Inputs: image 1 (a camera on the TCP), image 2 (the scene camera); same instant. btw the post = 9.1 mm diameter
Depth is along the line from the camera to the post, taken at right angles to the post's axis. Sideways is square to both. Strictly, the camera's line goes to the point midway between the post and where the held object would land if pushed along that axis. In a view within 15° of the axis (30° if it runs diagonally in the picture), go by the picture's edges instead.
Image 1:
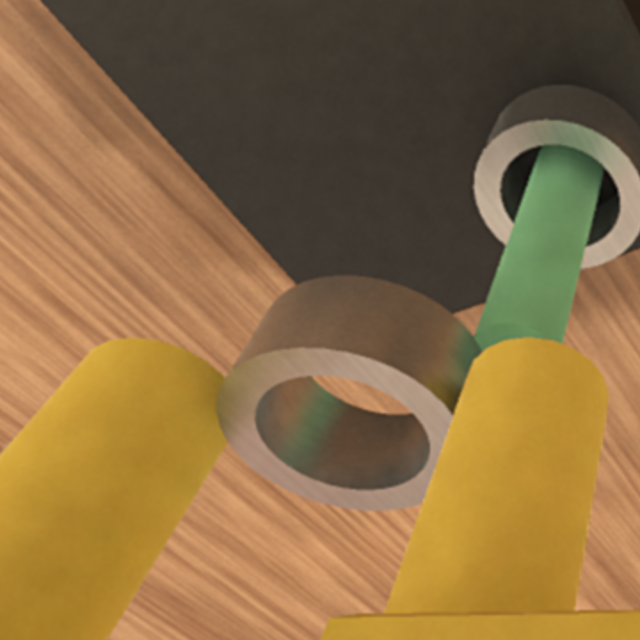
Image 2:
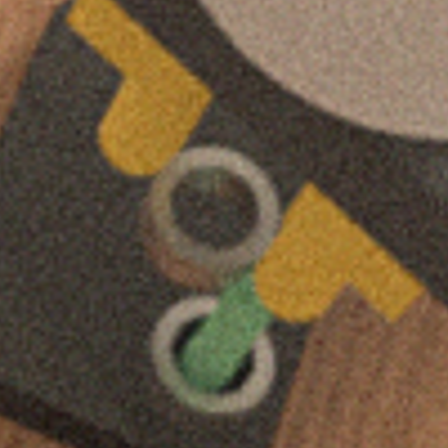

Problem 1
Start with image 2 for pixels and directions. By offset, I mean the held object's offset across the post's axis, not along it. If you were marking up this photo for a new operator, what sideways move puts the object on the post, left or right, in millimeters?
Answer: Right, 10 mm

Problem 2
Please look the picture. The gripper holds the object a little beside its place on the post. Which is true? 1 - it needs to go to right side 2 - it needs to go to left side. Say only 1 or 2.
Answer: 1

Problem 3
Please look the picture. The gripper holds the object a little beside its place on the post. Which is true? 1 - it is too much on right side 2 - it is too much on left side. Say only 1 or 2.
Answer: 2

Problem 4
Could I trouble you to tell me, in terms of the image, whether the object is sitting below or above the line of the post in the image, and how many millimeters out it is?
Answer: Above, 10 mm

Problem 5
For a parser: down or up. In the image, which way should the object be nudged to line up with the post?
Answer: down
